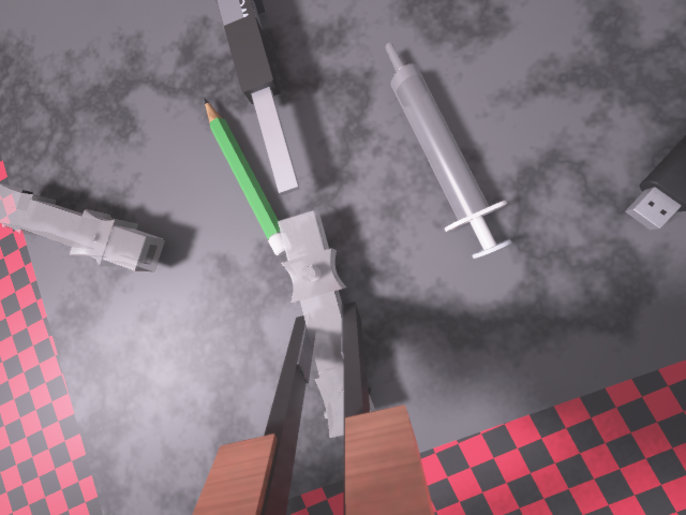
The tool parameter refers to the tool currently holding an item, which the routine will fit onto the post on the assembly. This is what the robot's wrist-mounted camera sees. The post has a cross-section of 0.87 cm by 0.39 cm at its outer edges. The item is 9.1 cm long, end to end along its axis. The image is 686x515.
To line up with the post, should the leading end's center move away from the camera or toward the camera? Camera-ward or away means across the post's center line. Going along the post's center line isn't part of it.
Toward

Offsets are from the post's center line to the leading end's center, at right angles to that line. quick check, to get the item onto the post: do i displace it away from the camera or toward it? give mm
toward the camera, 5.0 mm

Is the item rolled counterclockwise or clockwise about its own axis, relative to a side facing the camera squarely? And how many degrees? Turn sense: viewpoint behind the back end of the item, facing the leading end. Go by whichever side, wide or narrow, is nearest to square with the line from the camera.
Counterclockwise, 13 deg

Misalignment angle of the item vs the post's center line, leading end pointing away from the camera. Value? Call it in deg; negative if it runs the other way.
-1

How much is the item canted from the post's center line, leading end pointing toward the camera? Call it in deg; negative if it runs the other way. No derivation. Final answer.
1

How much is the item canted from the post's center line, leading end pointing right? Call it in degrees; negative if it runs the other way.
1
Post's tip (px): [289, 191]
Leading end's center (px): [299, 218]
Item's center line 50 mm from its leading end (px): [328, 328]
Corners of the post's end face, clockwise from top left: [278, 193], [297, 186], [300, 189], [281, 195]
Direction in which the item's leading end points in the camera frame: [-0.26, -0.96, 0.09]
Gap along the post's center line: 11.3 mm
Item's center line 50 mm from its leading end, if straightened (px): [330, 328]
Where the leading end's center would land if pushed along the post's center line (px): [292, 194]
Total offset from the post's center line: 5.1 mm
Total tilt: 1 deg
